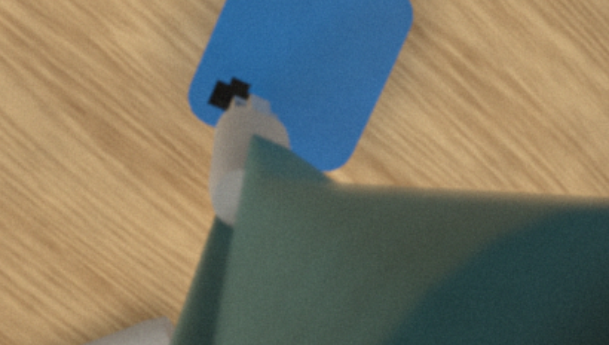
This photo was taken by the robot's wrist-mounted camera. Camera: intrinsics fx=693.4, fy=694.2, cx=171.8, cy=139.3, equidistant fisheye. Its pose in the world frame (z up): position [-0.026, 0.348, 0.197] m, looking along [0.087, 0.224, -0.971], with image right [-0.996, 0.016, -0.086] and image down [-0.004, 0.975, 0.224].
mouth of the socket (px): (233, 100)
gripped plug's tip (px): (250, 116)
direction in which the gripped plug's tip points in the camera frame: [0.09, -0.33, 0.94]
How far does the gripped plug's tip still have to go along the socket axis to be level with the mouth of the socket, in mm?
Unclear from nearly end-on: about 6 to 25 mm. A look from the side would help.
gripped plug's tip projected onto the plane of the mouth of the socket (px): (249, 108)
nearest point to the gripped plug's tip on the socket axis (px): (233, 107)
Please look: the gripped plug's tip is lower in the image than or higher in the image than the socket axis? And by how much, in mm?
lower, 2.2 mm
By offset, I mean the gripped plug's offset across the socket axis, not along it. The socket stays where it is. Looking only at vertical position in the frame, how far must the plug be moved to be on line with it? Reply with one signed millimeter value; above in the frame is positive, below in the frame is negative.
+2.2 mm
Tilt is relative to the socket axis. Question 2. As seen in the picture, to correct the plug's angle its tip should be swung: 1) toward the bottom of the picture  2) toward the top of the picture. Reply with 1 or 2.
1
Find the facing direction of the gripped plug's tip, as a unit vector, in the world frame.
[-0.01, -0.11, -0.99]
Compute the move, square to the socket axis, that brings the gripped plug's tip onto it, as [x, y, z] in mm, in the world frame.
[4.3, -2.3, 0.0]
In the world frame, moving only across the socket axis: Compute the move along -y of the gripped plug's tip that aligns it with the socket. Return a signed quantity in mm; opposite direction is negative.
2.3
